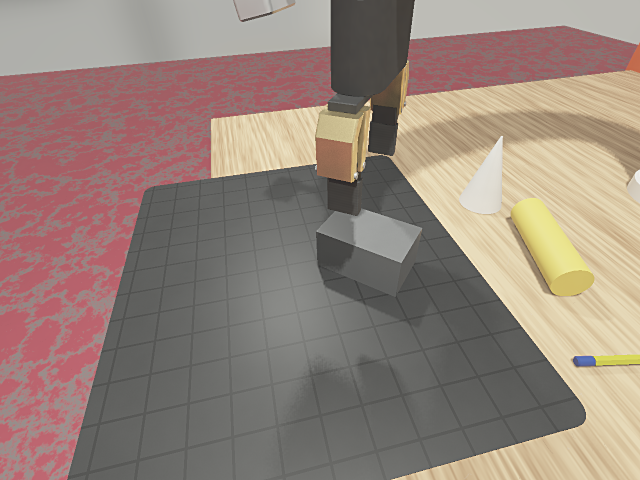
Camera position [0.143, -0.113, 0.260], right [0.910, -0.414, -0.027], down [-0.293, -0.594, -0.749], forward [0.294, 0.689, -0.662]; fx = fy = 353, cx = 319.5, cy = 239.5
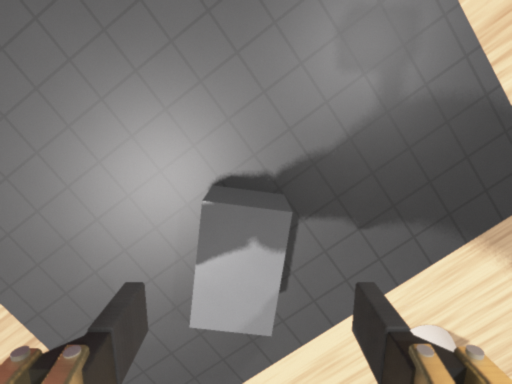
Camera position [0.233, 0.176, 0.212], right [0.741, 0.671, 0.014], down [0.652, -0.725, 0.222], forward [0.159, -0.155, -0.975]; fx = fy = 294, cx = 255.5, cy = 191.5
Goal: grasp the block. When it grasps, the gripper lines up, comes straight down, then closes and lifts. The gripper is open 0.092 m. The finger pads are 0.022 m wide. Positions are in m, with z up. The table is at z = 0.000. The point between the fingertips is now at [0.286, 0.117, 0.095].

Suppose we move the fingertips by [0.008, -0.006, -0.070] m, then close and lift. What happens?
It's held firmly, and lifts cleanly.

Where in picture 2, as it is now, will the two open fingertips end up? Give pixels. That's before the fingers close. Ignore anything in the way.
[186, 257] and [320, 257]

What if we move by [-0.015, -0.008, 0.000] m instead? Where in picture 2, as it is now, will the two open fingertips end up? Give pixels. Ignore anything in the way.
[109, 298] and [318, 298]

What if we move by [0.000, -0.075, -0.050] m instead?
[102, 337] and [244, 337]

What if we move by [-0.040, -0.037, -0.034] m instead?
[68, 271] and [234, 271]
